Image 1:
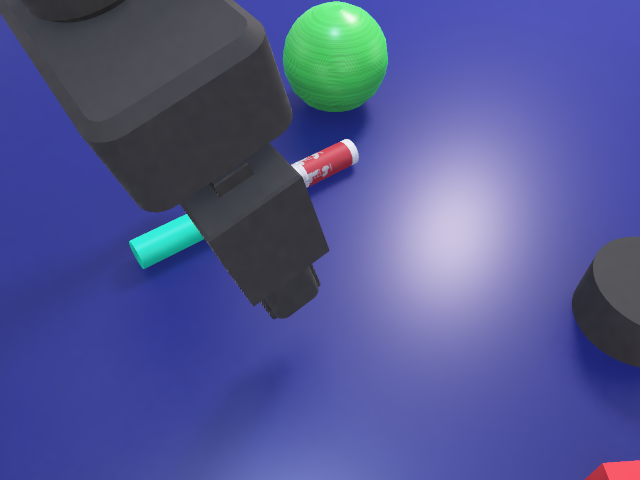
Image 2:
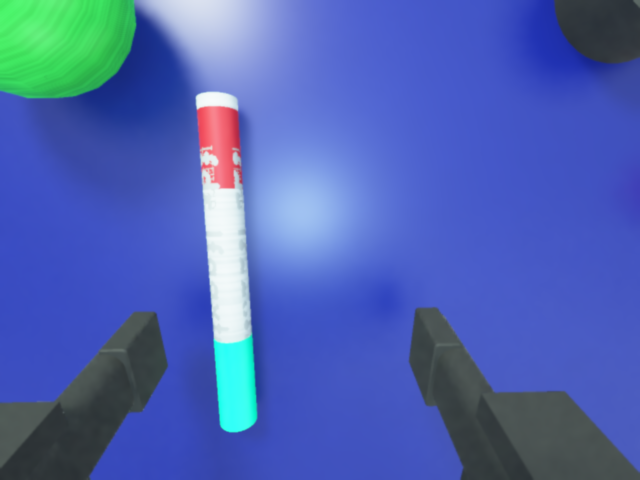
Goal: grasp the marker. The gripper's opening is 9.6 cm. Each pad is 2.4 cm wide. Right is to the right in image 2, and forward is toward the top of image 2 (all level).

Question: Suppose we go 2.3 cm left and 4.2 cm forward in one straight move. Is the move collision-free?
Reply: Yes.
